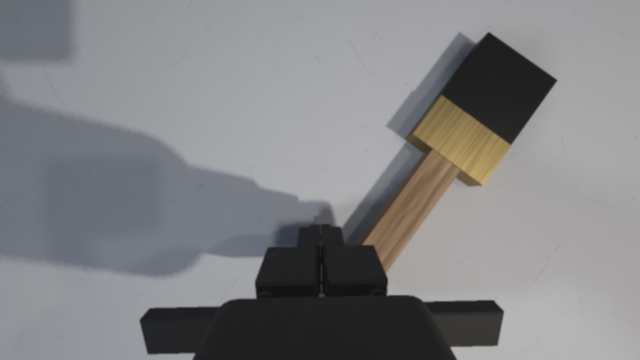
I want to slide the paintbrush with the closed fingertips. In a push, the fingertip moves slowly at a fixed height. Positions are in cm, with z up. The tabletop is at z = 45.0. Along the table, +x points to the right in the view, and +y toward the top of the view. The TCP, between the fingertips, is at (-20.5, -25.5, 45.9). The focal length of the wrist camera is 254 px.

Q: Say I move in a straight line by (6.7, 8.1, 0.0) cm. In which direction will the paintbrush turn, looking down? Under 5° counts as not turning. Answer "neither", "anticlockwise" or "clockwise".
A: clockwise
